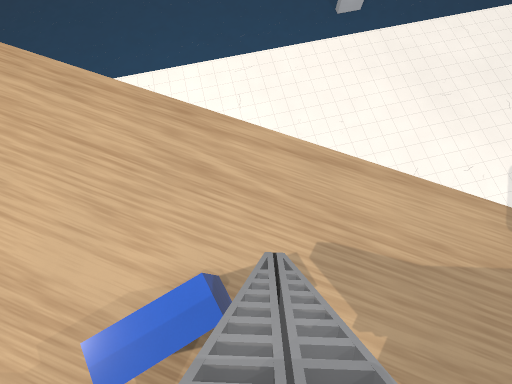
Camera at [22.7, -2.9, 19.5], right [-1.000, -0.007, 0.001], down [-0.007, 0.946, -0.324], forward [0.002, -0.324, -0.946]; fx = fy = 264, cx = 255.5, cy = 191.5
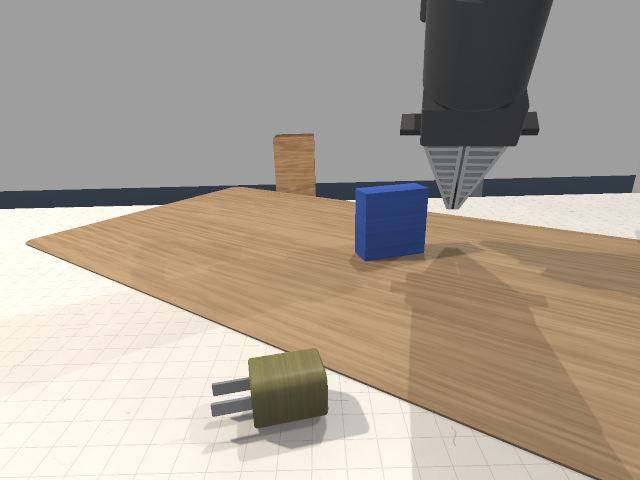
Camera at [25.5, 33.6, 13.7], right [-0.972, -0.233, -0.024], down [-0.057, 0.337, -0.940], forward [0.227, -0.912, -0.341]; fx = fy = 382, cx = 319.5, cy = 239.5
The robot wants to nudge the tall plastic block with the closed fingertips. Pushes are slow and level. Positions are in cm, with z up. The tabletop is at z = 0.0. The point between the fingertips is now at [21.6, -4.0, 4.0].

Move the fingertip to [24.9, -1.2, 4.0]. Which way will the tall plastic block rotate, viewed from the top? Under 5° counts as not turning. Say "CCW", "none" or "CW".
CW

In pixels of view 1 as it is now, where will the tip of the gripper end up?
[213, 315]
